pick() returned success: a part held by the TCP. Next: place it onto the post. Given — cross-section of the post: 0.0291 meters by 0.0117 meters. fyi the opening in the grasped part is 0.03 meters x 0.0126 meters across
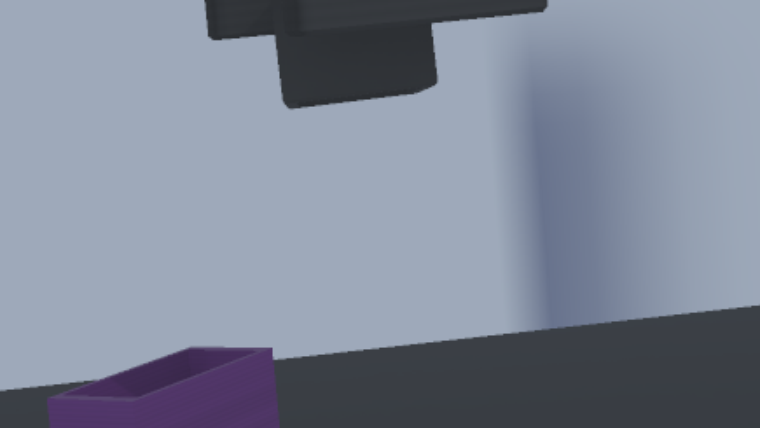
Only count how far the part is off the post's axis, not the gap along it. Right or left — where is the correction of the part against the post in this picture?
Left
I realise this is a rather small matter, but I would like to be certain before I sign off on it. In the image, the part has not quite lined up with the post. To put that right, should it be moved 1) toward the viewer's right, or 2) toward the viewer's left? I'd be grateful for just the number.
2
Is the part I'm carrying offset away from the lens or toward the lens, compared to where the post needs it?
It's offset toward the lens.
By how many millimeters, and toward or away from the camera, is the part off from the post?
9.8 mm toward the camera.
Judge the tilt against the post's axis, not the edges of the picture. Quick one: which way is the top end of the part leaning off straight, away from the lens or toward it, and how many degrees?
Away from the lens, 4°
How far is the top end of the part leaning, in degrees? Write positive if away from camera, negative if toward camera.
+4°
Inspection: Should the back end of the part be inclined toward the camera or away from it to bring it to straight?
The back end should be inclined 4° toward the camera.
